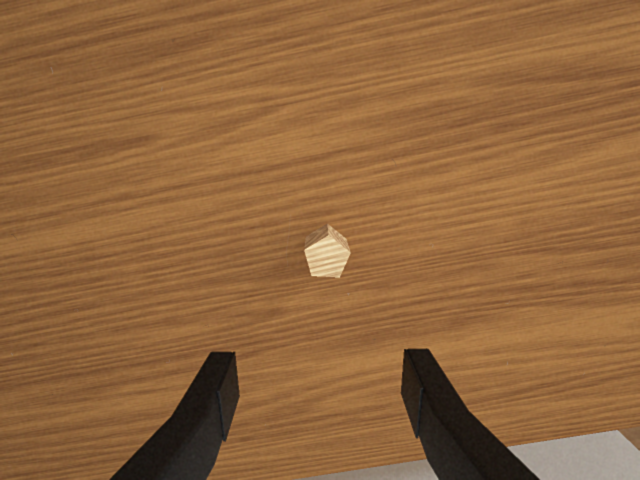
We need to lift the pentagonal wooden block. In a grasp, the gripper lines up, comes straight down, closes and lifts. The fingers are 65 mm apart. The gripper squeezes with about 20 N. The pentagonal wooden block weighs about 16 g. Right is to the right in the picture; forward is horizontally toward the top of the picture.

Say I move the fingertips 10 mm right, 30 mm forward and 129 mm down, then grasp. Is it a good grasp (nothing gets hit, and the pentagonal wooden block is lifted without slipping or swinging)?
No.
